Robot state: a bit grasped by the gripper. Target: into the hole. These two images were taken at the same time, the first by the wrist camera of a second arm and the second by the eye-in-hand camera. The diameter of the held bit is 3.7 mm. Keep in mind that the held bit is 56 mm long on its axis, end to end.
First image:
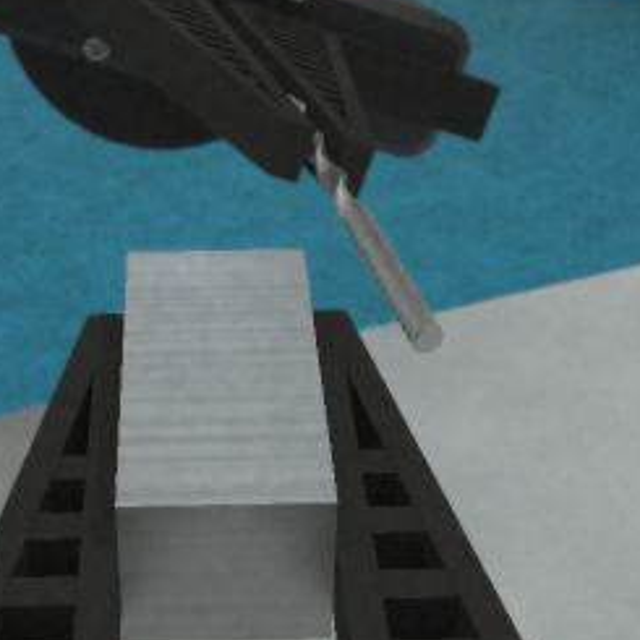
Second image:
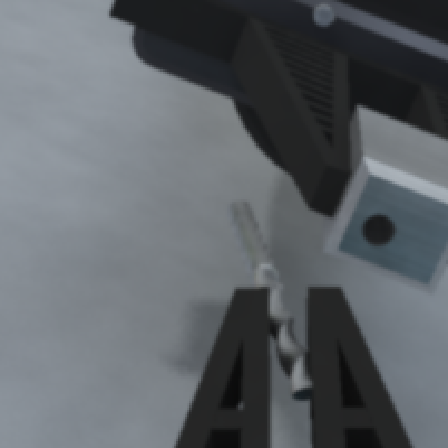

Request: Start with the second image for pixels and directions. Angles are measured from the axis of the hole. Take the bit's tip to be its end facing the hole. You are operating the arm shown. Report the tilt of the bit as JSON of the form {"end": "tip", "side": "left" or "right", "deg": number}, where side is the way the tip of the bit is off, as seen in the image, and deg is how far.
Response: {"end": "tip", "side": "left", "deg": 12}
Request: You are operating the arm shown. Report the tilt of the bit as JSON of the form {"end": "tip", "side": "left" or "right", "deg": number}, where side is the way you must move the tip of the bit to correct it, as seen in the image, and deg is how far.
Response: {"end": "tip", "side": "right", "deg": 12}
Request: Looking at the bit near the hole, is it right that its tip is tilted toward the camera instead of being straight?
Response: Yes
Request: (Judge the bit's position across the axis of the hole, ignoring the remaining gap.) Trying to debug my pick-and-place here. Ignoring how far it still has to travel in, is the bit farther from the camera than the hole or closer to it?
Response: Closer
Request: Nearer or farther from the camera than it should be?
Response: nearer
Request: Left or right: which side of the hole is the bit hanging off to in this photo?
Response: left
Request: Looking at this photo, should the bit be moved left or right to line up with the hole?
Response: It should be moved right.
